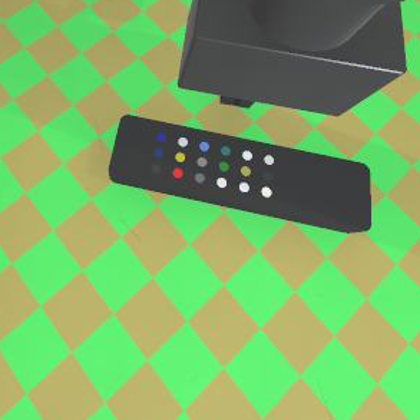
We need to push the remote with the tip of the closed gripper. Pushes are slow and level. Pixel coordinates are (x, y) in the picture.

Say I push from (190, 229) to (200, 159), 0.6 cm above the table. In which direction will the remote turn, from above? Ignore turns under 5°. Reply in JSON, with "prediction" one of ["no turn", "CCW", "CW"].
{"prediction": "CW"}
